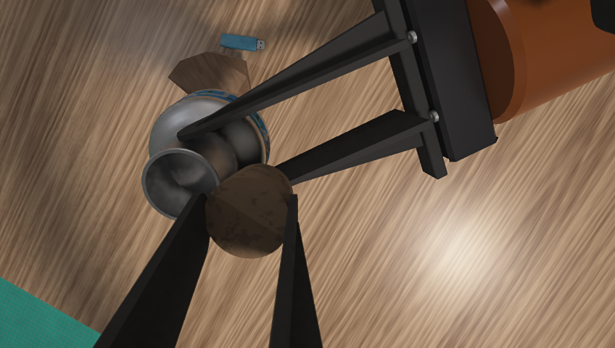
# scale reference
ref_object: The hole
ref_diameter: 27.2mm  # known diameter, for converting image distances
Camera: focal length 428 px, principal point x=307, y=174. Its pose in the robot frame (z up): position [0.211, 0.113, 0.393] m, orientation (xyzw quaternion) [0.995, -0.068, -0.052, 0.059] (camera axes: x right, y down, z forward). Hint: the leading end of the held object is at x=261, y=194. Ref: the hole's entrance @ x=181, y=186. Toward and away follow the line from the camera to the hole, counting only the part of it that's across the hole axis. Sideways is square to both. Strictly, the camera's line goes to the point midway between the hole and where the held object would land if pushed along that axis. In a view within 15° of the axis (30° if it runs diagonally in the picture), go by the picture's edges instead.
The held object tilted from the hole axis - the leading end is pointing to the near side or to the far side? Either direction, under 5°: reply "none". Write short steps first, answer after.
Leading end at x=261, y=194
20 mm back along its center line: x=249, y=214
If it were straight, that would be at x=252, y=220
The difference has a component of 3.2 px to the near side
At about 2.71 px/mm, that's 3.2 / 2.71 = 1.2 mm
Its rear end leans asin(1.2 / 20) = 3° that way, so its leading end points to the far side
Final answer: none
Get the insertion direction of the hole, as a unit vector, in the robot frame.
[0.00, 0.26, -0.97]
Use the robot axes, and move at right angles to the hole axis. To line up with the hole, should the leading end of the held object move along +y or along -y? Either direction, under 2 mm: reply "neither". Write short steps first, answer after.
Move right ≈ -26.9 mm, along [0.76, -0.63, -0.17]
Move to the far side ≈ 14.4 mm, along [-0.65, -0.73, -0.19]
y: -26.9 × -0.63 + 14.4 × -0.73 = 6.4 mm
Final answer: +y
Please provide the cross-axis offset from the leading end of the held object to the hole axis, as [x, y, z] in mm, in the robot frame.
[-29.8, 6.4, 1.7]
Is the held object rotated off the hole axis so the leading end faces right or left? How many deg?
right, 5°
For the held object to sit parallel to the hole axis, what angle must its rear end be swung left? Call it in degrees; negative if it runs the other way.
-5
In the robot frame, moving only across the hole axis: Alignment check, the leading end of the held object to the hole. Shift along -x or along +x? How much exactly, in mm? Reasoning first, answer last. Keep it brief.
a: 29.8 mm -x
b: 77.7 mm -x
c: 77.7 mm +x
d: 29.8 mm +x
Move right ≈ -26.9 mm, along [0.76, -0.63, -0.17]
Move to the far side ≈ 14.4 mm, along [-0.65, -0.73, -0.19]
x: -26.9 × 0.76 + 14.4 × -0.65 = -29.8 mm
Final answer: a
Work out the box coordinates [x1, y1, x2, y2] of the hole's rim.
[145, 153, 217, 218]
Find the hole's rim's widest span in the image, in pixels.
74 px
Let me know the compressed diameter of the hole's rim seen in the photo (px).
63 px
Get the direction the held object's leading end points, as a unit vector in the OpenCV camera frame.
[0.10, -0.28, 0.95]
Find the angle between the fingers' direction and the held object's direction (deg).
11°
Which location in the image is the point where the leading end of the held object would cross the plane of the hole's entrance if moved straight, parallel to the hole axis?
x=262, y=193
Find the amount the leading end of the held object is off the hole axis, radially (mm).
30.5 mm
